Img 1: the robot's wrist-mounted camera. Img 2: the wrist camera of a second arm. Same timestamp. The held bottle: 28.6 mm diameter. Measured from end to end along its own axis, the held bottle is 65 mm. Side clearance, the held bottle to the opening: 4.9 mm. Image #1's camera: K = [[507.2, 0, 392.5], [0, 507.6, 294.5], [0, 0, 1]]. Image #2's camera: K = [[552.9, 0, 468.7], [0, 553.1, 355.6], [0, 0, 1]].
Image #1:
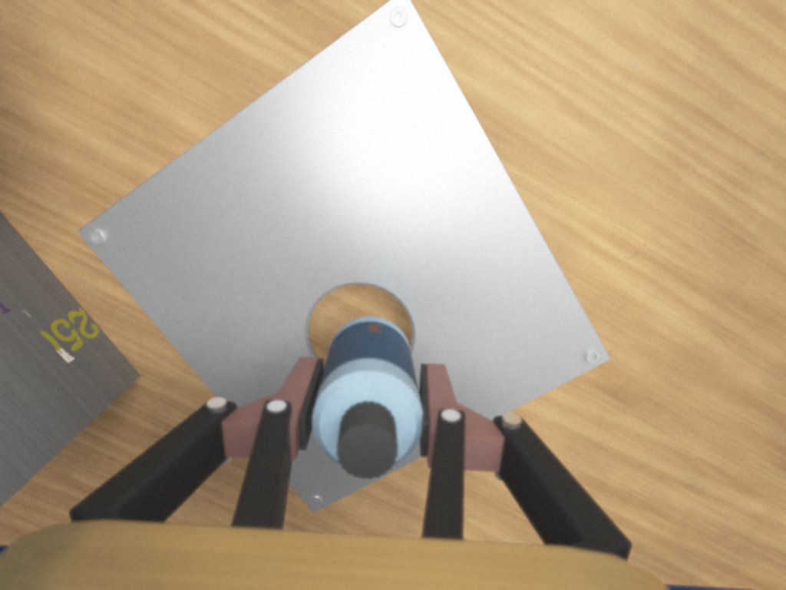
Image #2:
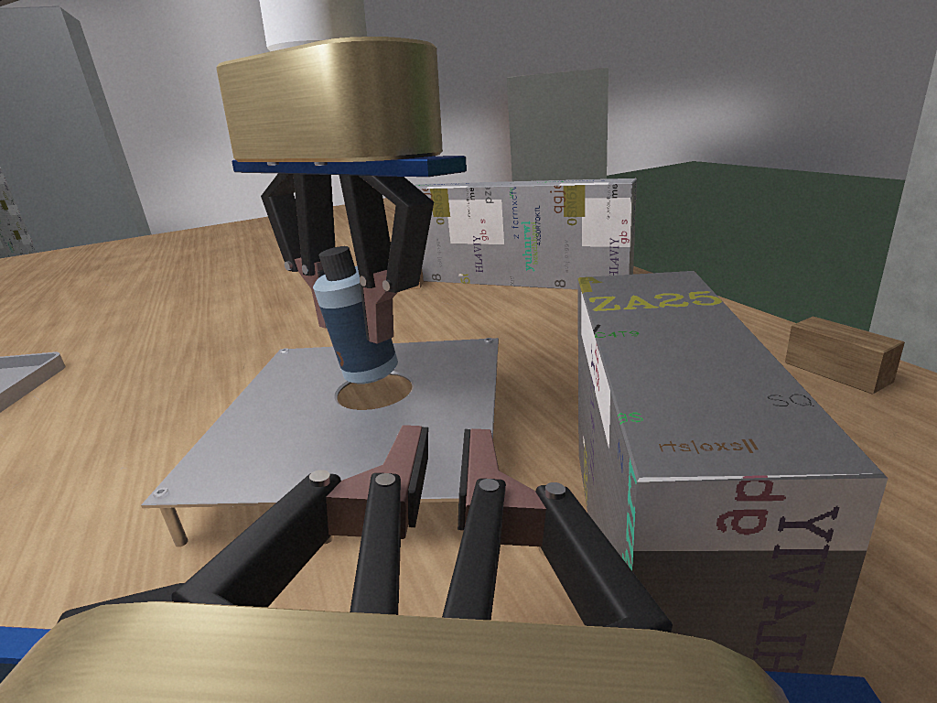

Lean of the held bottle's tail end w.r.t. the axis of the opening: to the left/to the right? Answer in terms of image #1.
right
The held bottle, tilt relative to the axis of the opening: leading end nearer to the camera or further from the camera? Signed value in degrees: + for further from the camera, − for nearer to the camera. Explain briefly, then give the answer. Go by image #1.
If it were straight, the held bottle would be seen about 26° from end-on
It's seen about 20° from end-on
Its tail end leans 26 - 20 = 6° nearer to the camera, so its leading end points further from the camera
=> +6
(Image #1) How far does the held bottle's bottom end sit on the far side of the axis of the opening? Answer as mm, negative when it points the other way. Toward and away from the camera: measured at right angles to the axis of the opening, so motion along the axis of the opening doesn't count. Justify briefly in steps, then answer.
Image #1: leading end at (369, 353), opening at (359, 335)
Image #2: leading end at (371, 371), opening at (374, 389)
Let g be the gap along the axis, d the offset away from image #1's camera, and s the offset to the right in image #1
s ≈ 4.8 mm
In image #1 it looks 5.6 mm out along the axis: 0.41 g + 0.91 d - 0.03 s = 5.6
In image #2 it looks 9.3 mm out along the axis: 0.89 g + 0.22 d + 0.41 s = 9.3
Solving: g = 7.5 mm, d = 2.9 mm
=> +2.9
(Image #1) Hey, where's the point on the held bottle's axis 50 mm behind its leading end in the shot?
(368, 421)
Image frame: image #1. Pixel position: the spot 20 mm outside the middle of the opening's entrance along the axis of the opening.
(354, 359)
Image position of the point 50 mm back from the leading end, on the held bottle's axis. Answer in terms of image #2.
(343, 280)
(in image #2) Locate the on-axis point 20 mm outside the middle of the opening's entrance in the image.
(367, 353)
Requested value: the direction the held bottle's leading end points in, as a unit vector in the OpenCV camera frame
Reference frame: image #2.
[0.19, 0.87, 0.45]
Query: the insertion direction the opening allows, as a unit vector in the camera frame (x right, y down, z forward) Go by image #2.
[0.09, 0.90, 0.43]
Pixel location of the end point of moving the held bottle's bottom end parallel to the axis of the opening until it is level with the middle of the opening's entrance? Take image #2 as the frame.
(374, 384)
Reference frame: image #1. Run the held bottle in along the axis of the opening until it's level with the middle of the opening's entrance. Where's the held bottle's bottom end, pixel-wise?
(371, 344)
